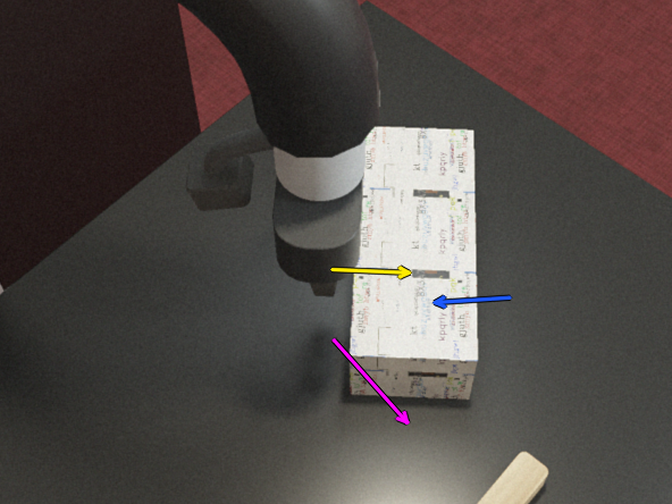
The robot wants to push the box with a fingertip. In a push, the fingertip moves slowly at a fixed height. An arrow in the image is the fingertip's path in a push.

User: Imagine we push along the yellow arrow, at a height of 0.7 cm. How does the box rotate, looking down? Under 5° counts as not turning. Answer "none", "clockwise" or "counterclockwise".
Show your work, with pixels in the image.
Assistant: The push goes from [332, 269] to [409, 272].
In the image, it goes mostly right.
The center of mass is at [413, 258]. Projected to the push's height, it's at [412, 274].
The push's line passes through the center of mass.
Pushing right, through the center of mass, slides it with almost no turn.
Answer: none
